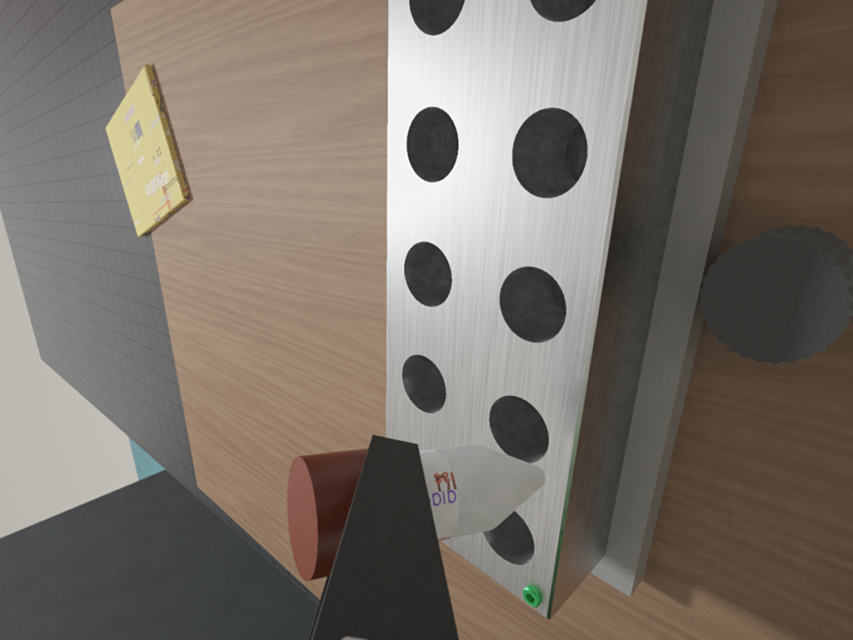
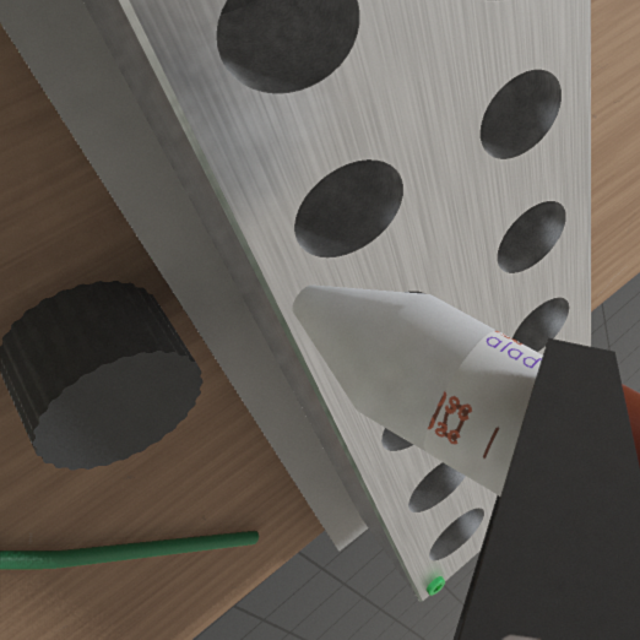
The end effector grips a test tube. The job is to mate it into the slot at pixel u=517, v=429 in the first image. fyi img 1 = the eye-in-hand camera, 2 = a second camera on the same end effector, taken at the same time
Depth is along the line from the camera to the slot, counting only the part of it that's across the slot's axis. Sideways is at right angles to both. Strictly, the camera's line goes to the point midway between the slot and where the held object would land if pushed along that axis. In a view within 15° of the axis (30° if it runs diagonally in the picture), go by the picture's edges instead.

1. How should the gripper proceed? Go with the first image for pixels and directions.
Swing the test tube's rear end 21.0° down in the image and 5.6° towards the camera, pivoting on its tip. Move the test tube 11.7 mm up in the image and 7.5 mm away from the camera. Then guide it straight in.
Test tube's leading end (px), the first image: x=538, y=476
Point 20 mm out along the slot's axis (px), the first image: x=468, y=461
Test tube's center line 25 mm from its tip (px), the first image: x=443, y=492
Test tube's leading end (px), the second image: x=303, y=299
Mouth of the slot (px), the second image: x=351, y=209
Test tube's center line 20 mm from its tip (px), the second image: x=422, y=366
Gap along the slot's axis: 11.6 mm
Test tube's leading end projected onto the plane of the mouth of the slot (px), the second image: x=265, y=251
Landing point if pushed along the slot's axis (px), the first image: x=564, y=455

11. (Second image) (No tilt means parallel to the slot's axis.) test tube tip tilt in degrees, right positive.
-17.6

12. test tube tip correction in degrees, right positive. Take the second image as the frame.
17.6
